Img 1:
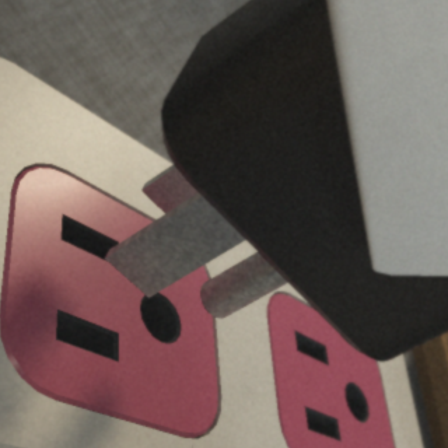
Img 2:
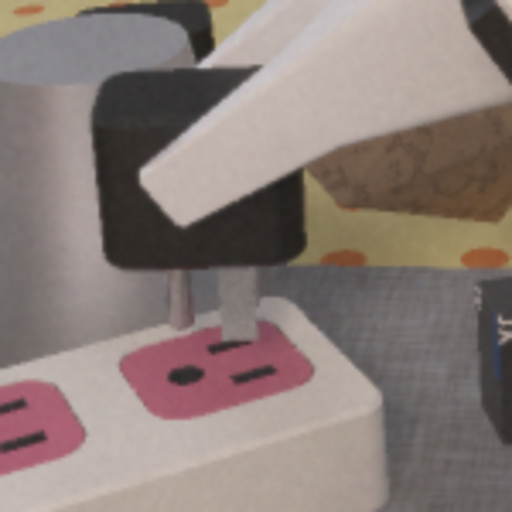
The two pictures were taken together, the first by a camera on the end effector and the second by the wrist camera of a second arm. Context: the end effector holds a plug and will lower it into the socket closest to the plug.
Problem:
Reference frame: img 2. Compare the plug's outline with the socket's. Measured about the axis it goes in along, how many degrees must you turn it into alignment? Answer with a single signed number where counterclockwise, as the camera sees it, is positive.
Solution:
+24 degrees
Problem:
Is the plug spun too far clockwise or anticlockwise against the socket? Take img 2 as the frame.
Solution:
clockwise
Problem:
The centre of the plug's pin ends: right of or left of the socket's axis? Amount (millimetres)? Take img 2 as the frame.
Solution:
Right, 0.5 mm
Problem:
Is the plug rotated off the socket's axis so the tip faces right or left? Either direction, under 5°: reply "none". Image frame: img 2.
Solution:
none
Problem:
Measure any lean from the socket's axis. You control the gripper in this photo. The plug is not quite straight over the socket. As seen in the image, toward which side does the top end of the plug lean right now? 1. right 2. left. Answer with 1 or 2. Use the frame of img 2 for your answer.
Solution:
1
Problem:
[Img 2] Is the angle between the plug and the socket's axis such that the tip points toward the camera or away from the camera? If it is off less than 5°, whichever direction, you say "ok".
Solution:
ok
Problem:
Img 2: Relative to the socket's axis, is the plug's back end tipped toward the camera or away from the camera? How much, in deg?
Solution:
0°
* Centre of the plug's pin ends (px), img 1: [176, 269]
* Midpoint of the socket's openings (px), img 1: [124, 301]
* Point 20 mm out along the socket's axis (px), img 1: [256, 228]
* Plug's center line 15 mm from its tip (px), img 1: [277, 208]
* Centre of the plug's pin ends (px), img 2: [213, 324]
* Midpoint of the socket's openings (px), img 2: [215, 366]
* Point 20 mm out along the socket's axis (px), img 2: [204, 270]
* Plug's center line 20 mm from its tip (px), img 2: [206, 225]
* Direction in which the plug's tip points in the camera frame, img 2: [0.05, 0.92, 0.39]
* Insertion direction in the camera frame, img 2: [0.08, 0.91, 0.40]
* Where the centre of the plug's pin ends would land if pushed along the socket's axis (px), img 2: [218, 365]
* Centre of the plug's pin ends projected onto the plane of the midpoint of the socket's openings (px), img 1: [121, 300]
